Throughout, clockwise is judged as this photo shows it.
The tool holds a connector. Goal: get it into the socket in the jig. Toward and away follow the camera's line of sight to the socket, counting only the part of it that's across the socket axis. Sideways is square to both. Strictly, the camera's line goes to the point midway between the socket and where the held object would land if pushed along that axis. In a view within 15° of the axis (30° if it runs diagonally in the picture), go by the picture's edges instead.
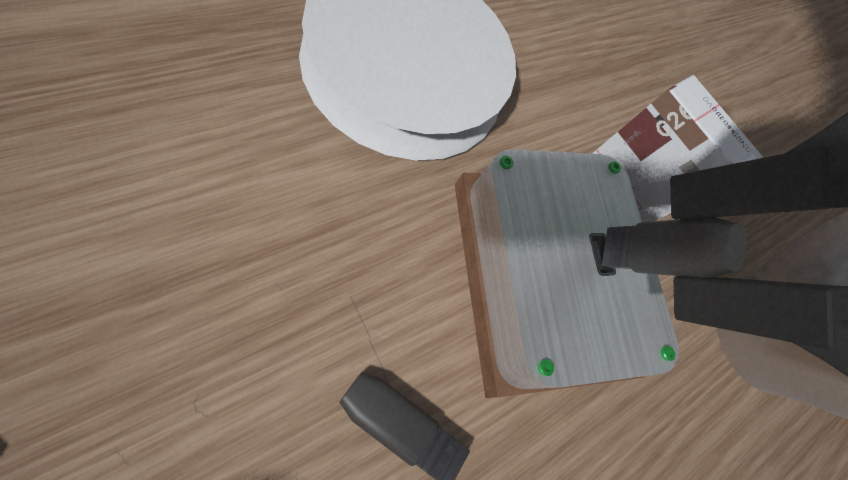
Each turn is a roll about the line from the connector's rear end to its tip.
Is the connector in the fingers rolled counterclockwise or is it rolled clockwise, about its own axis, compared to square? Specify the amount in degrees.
12 degrees clockwise

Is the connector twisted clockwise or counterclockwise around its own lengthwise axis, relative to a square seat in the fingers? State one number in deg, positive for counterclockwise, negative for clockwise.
-12
